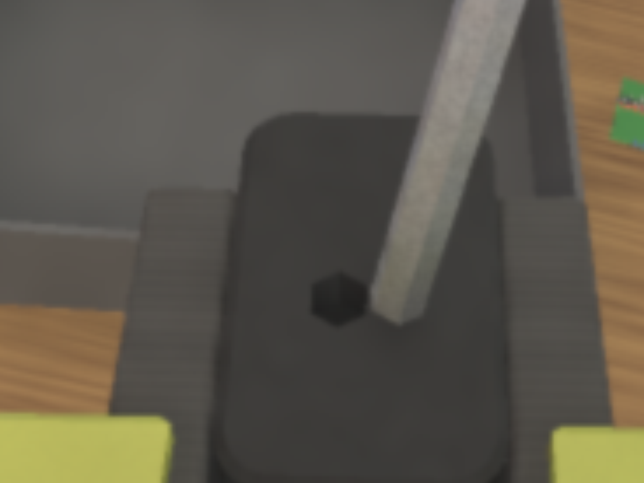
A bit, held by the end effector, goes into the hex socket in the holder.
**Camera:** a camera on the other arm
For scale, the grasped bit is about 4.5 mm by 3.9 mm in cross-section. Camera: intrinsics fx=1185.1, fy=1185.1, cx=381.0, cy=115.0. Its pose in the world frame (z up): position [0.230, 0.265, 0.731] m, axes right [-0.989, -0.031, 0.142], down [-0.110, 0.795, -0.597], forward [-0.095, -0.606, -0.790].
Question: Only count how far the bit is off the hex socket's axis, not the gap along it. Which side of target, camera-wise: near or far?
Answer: Near.
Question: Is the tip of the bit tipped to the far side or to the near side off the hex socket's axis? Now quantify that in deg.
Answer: 17° to the near side
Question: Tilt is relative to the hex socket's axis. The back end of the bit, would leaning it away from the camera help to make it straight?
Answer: No
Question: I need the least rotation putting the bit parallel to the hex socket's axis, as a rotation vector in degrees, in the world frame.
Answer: [-16, 10, 2]
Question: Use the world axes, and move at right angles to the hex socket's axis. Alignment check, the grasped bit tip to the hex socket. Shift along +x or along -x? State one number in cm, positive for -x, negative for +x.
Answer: -0.45
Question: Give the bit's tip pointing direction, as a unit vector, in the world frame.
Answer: [0.06, 0.28, -0.96]
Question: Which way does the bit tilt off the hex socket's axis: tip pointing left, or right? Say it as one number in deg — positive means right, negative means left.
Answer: -10
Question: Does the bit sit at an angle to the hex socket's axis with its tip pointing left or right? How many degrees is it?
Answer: 10° left
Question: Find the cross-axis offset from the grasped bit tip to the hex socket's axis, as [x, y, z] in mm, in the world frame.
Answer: [4.5, -0.9, -0.5]
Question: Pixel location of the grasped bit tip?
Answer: [395, 305]
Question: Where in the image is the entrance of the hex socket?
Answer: [338, 299]
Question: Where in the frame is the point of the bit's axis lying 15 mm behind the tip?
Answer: [440, 159]
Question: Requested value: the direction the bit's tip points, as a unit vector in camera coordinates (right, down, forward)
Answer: [-0.21, 0.79, 0.58]
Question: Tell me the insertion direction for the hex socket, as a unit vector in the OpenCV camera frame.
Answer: [-0.02, 0.60, 0.80]
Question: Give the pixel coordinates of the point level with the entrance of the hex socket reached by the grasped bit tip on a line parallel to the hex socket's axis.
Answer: [395, 310]
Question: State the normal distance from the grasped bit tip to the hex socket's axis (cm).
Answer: 0.46
